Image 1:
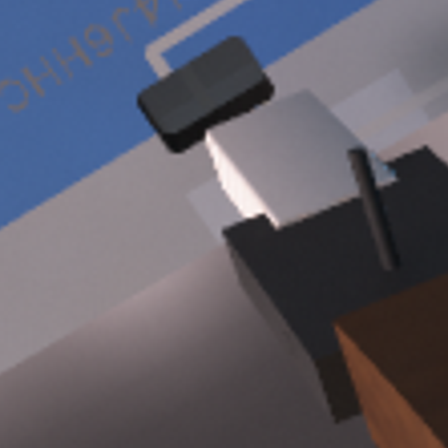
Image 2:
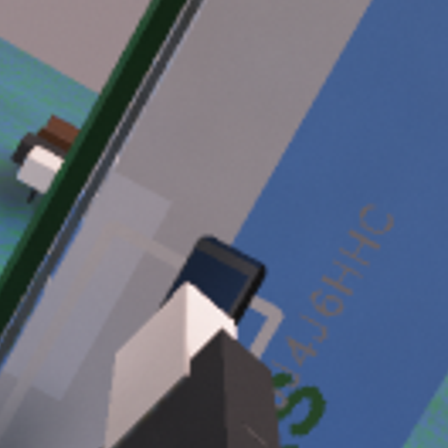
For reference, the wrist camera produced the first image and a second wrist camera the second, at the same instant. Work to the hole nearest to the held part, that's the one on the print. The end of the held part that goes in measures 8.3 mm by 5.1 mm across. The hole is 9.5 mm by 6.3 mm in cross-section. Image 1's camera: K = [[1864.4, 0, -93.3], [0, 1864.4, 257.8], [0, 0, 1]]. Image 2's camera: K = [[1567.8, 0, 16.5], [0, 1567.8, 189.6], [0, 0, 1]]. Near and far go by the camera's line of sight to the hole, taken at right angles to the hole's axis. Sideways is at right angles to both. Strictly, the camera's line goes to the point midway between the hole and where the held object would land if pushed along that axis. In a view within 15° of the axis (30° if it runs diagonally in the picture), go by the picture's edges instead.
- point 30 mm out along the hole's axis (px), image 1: (275, 277)
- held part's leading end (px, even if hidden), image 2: (174, 338)
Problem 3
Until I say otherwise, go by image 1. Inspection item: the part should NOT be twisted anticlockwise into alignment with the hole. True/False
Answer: False
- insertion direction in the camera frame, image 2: [0.05, -0.16, 0.99]
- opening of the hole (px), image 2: (208, 299)
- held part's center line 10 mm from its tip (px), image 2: (173, 389)
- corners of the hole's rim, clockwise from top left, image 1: (131, 97), (238, 31), (279, 94), (173, 158)
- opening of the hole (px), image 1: (205, 95)
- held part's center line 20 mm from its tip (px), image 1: (354, 241)
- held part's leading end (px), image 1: (265, 138)
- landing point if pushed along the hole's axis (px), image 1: (248, 98)
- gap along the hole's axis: 8 mm
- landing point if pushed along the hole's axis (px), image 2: (170, 314)
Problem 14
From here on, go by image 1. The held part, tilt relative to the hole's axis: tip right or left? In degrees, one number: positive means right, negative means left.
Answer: -7
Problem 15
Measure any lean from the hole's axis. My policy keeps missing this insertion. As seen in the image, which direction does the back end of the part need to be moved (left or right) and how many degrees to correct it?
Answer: Left, 7 degrees
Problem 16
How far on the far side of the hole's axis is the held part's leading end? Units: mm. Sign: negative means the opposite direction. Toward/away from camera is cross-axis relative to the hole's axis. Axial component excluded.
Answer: 2
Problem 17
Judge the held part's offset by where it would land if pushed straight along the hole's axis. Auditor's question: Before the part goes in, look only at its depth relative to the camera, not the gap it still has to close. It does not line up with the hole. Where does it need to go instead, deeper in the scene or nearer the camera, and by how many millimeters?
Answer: Nearer the camera, 2 mm
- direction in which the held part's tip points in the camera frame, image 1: [-0.11, -0.39, 0.91]
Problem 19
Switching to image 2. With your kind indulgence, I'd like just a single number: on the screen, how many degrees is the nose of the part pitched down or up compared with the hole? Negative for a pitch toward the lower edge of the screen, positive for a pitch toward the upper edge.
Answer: +7°
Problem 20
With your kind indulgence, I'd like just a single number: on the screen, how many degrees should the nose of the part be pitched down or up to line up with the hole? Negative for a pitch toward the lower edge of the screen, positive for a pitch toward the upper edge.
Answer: -7°
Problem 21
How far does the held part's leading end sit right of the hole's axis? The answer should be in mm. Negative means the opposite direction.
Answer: -3
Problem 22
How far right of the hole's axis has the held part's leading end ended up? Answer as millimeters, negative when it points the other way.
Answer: -3
